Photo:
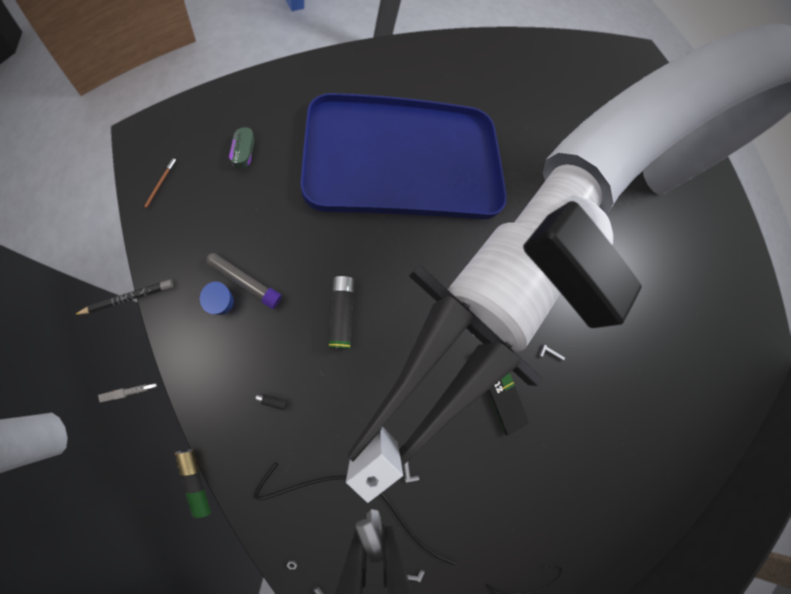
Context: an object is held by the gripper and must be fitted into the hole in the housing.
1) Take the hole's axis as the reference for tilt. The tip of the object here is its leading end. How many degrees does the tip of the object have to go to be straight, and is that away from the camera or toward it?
9°, toward the camera

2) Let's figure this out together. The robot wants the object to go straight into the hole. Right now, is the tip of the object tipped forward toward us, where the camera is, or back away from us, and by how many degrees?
Back away from us, 9 degrees.

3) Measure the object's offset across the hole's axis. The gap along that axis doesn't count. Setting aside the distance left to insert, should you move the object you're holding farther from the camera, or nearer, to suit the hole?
Nearer

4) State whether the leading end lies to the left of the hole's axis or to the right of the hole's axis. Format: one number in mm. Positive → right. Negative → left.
0.7

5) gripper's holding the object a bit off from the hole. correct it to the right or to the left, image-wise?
to the left
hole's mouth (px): (372, 481)
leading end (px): (373, 514)
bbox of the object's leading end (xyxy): [366, 509, 380, 520]
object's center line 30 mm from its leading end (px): (374, 548)
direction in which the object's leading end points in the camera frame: [-0.07, 0.20, 0.98]
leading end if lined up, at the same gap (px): (371, 512)
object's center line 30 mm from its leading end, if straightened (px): (373, 559)
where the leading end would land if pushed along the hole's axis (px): (373, 484)
